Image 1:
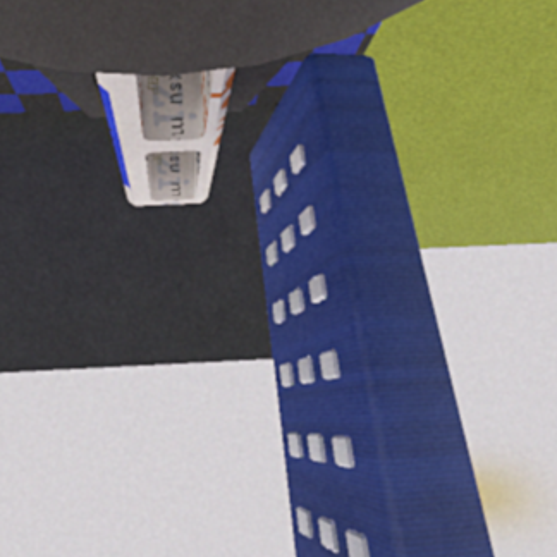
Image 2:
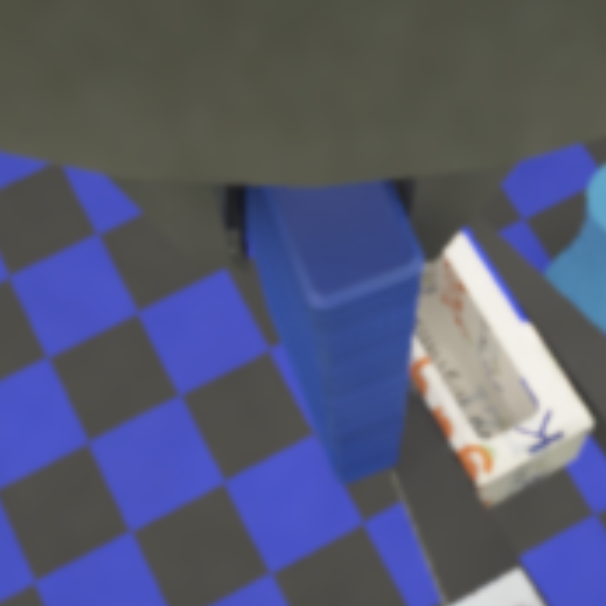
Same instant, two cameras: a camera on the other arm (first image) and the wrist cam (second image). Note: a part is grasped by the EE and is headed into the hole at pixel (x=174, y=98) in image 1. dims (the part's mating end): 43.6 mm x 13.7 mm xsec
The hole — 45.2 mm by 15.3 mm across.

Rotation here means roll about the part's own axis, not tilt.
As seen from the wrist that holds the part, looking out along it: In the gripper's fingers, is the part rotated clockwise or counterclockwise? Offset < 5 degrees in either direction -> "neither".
Counterclockwise

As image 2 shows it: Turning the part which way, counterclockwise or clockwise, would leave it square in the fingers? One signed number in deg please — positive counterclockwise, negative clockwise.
-18.7
